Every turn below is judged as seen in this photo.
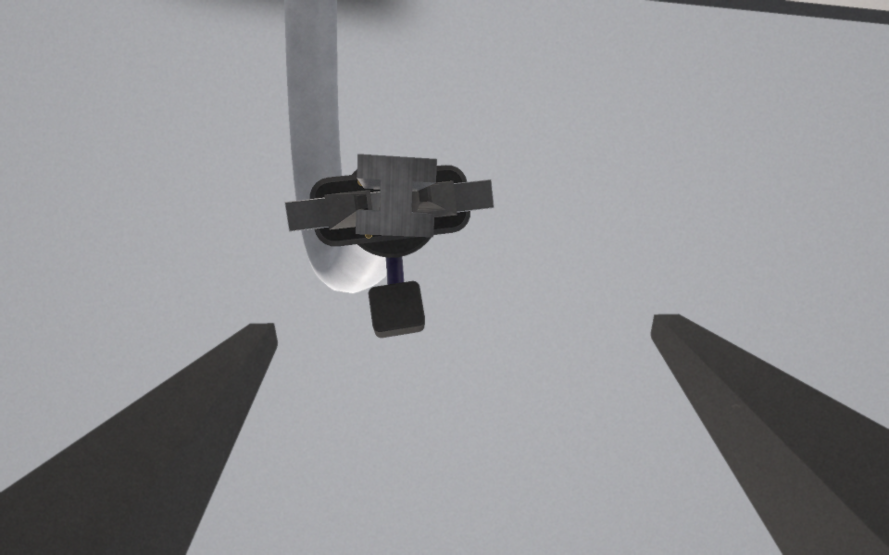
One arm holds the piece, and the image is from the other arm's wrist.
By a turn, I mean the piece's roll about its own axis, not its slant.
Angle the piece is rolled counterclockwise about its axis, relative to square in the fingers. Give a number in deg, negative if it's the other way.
-9
